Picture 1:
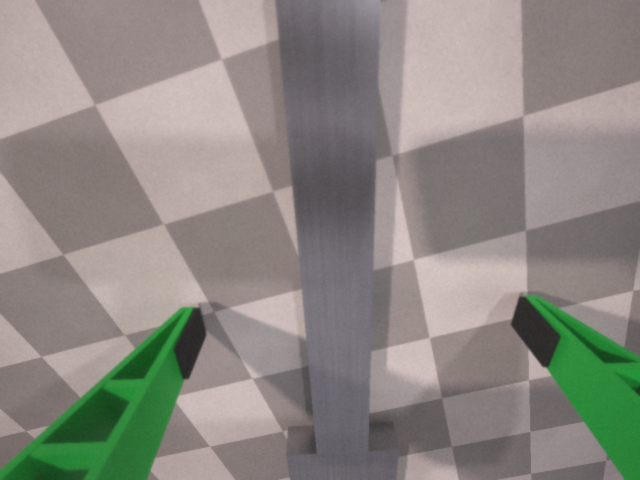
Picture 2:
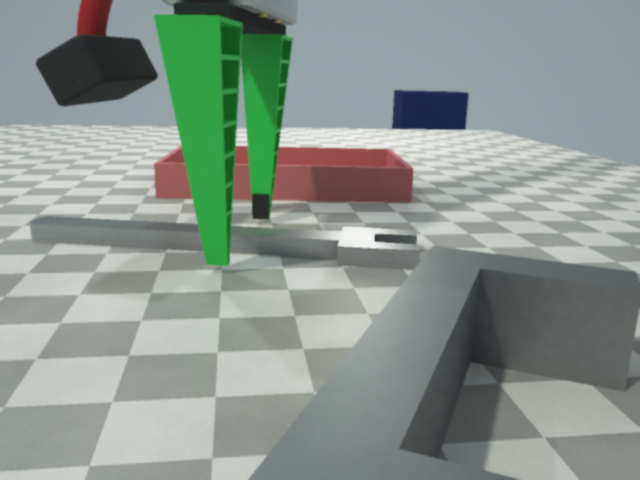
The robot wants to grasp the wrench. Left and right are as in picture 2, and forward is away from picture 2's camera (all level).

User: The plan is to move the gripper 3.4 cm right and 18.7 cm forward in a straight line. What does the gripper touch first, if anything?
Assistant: The wrench
